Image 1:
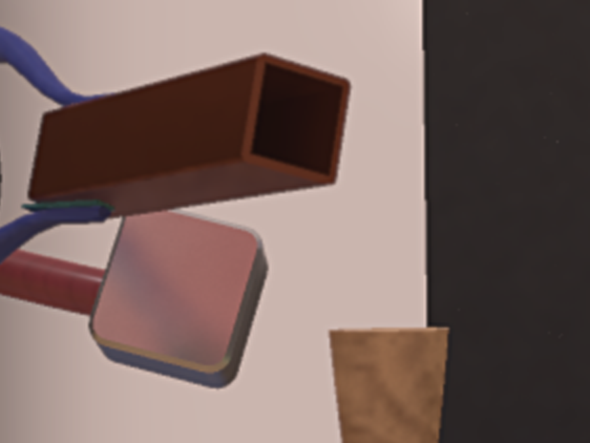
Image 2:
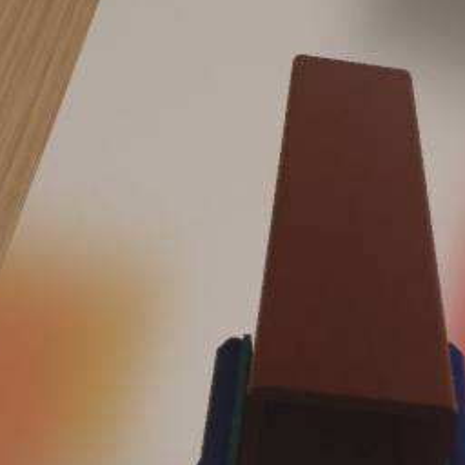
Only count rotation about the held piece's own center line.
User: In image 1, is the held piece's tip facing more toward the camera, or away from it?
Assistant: Toward
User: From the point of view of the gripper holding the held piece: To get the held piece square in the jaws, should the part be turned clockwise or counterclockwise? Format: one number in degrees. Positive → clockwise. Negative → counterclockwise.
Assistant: -7
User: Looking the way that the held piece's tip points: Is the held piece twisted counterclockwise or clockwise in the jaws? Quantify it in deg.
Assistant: 7° clockwise
